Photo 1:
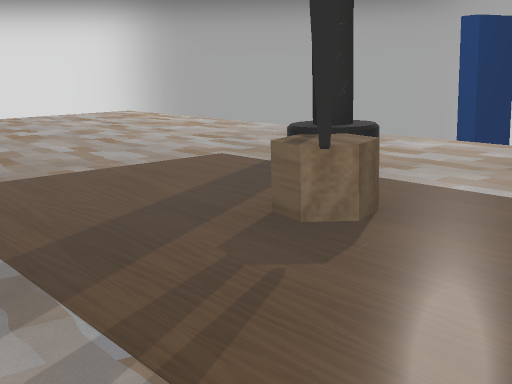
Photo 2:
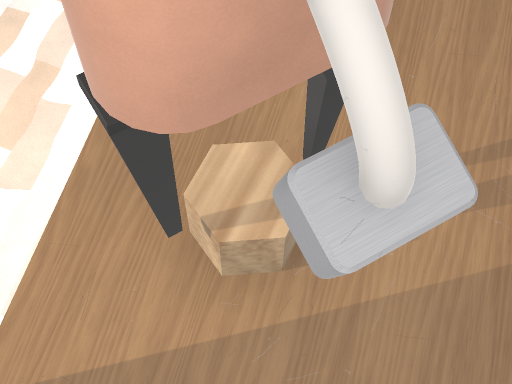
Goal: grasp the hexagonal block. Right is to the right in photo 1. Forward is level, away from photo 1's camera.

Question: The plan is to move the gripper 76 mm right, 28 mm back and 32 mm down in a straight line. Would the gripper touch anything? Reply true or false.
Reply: false
